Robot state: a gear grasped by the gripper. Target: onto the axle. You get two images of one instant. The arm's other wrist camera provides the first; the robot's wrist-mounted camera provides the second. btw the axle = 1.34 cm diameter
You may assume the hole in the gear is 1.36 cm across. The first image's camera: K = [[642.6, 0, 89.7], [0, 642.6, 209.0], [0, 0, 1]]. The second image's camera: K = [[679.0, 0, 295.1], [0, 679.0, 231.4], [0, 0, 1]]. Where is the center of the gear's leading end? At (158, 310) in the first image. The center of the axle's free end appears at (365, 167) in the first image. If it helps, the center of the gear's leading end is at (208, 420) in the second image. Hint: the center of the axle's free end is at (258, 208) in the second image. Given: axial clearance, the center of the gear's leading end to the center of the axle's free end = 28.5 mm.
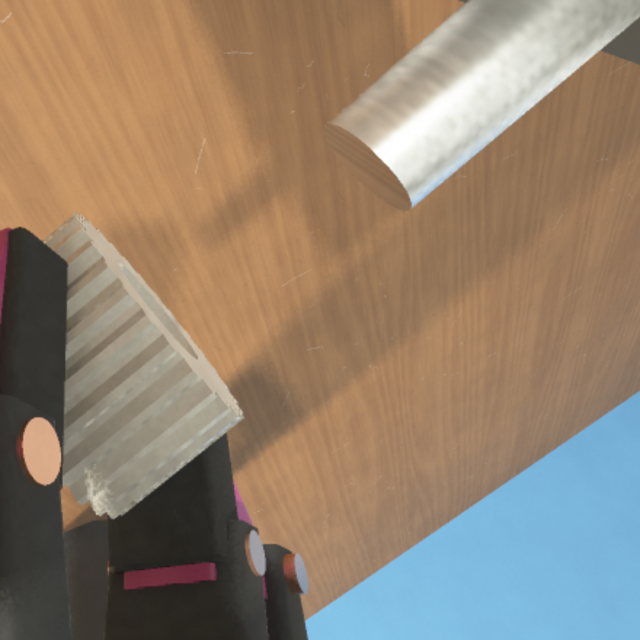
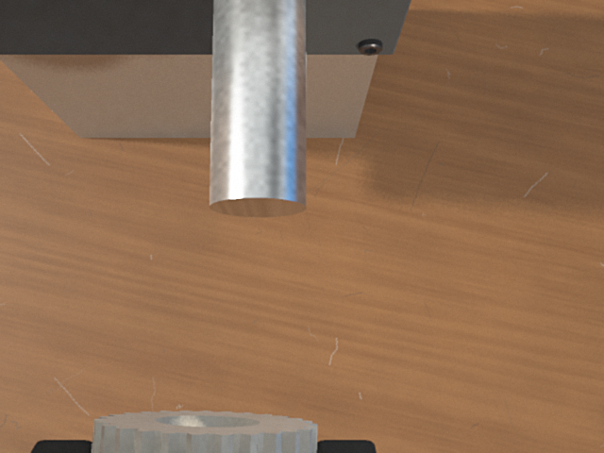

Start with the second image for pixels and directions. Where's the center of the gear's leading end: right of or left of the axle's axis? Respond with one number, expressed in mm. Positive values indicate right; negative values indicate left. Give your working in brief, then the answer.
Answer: Leading end at (208, 420), axle at (258, 208)
Gap along the axis ≈ 28.5 mm
Pushed straight on, it lands at (212, 206)
Its miss has a component of 45.3 px left
Scale that way ≈ 7.28 px/mm
Offset = 45.3 / 7.28 = 6.2 mm
Answer: -6.2
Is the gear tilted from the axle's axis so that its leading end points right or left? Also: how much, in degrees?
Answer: 2 degrees right
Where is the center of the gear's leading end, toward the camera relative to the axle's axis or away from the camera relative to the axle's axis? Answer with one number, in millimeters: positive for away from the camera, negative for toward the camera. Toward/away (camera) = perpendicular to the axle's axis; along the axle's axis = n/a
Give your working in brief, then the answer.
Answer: The second image: leading end at (208, 420), axle at (258, 208)
The first image: leading end at (158, 310), axle at (365, 167)
Let g be the gap along the axis, d the offset away from the second image's camera, and s the offset to the right in the second image
s ≈ -6.2 mm
In the second image it looks 27.8 mm out along the axis: 0.98 g + 0.2 d + 0.01 s = 27.8
In the first image it looks -2.8 mm across the axis (down is positive): -0.86 d + 0.51 s = -2.8
Solving: g = 28.5 mm, d = -0.4 mm
Answer: -0.4
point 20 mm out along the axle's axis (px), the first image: (233, 280)
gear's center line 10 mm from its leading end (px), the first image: (89, 366)
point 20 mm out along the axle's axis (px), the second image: (256, 354)
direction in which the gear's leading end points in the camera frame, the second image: [0.03, -0.98, 0.17]
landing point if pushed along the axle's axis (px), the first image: (357, 139)
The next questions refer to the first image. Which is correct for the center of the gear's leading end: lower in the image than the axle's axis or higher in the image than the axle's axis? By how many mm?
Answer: 2.9 mm higher
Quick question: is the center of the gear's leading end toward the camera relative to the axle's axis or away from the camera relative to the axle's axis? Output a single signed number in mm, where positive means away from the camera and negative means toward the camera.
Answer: -5.5
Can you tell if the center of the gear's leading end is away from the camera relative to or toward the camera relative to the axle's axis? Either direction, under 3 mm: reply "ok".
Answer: toward
